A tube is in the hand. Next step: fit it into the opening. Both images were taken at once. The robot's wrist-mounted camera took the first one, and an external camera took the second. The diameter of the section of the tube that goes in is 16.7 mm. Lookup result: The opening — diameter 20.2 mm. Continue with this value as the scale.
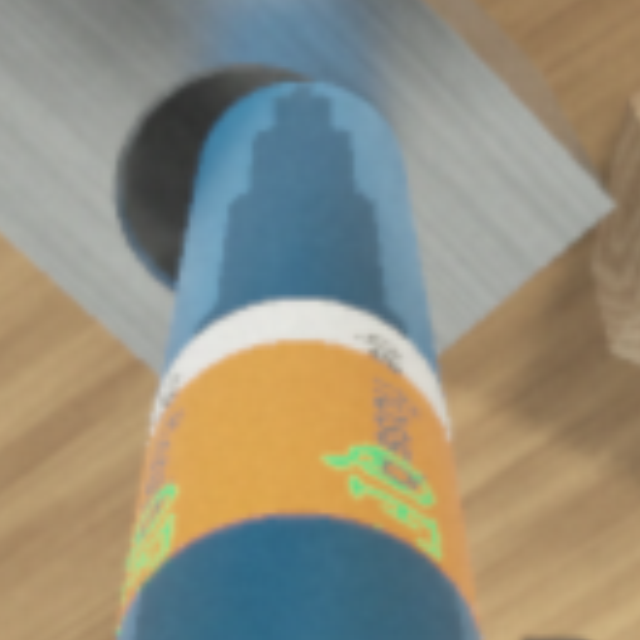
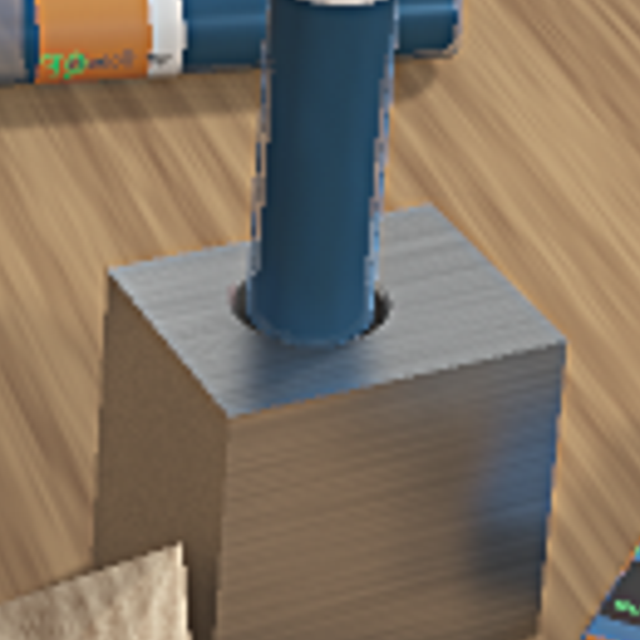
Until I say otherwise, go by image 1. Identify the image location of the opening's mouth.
(246, 190)
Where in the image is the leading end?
(302, 176)
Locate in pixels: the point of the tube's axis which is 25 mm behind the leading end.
(301, 285)
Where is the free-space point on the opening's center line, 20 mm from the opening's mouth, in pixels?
(243, 276)
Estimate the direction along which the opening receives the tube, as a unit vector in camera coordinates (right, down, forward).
[-0.04, -0.55, 0.83]
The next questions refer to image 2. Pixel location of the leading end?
(308, 317)
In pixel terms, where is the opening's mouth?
(309, 300)
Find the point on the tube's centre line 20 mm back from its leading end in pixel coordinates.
(319, 181)
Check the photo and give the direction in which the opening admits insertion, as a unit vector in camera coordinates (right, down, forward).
[-0.07, 0.94, 0.34]
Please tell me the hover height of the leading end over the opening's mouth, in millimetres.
0 mm
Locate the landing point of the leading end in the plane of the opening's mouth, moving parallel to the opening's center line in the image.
(308, 319)
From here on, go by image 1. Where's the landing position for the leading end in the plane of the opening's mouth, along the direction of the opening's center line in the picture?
(302, 175)
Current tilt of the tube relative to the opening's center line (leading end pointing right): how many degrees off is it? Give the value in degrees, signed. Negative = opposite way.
1
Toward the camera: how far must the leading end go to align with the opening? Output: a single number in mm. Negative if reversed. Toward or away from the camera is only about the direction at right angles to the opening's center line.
-1
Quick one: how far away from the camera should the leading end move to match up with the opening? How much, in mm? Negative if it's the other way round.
1
